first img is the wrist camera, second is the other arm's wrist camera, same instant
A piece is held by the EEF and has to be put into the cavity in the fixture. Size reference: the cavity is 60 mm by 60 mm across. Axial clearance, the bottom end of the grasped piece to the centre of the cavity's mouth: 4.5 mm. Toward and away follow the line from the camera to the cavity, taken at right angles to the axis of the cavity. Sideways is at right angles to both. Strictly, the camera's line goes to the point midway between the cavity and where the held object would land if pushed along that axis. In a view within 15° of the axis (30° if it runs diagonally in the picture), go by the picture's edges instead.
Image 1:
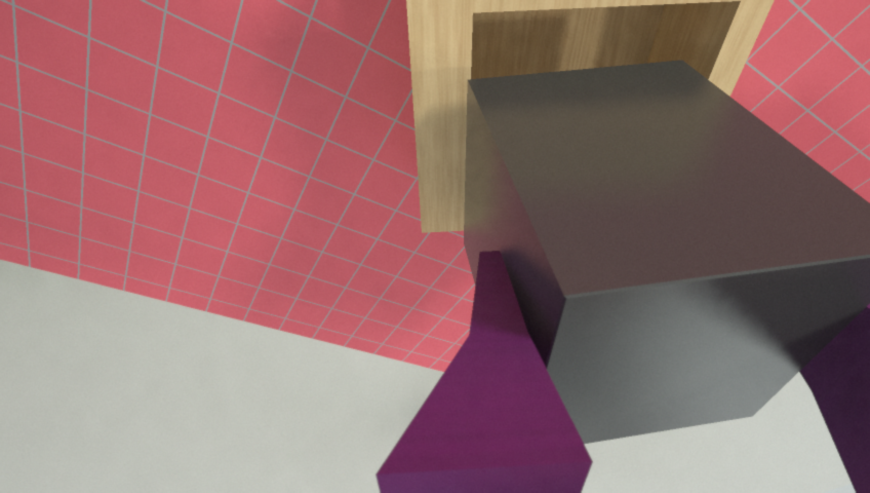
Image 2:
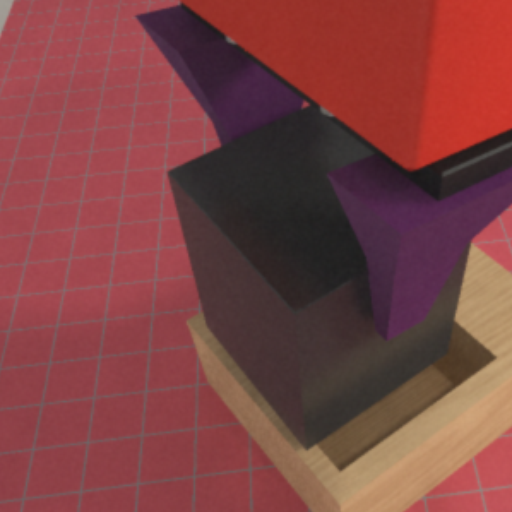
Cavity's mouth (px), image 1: [580, 127]
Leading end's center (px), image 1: [558, 162]
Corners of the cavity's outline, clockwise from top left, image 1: [472, 12], [740, 0], [655, 207], [466, 217]
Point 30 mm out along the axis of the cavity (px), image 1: [617, 197]
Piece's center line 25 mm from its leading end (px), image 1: [594, 222]
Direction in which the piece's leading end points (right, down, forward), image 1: [-0.14, -0.69, 0.71]
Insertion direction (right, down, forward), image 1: [-0.05, -0.71, 0.71]
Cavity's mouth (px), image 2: [359, 348]
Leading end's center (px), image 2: [326, 340]
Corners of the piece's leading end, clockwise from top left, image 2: [207, 327], [342, 249], [447, 354], [306, 451]
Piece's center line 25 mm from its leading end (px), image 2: [324, 290]
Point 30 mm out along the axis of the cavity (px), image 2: [354, 282]
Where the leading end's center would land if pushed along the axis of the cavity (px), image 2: [327, 349]
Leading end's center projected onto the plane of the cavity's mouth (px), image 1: [554, 153]

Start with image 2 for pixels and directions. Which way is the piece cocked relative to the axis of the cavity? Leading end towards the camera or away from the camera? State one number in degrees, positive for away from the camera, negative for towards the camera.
+5

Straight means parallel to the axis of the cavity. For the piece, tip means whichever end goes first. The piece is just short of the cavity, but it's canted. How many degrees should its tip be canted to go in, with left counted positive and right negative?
-3°
